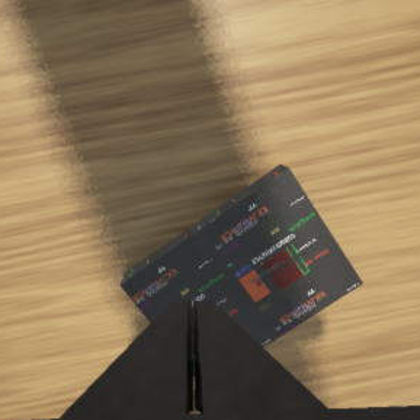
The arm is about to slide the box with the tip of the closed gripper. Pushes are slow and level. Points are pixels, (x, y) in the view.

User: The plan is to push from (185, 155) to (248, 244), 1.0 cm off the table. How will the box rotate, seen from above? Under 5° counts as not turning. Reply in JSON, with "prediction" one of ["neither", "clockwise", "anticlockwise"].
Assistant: {"prediction": "clockwise"}
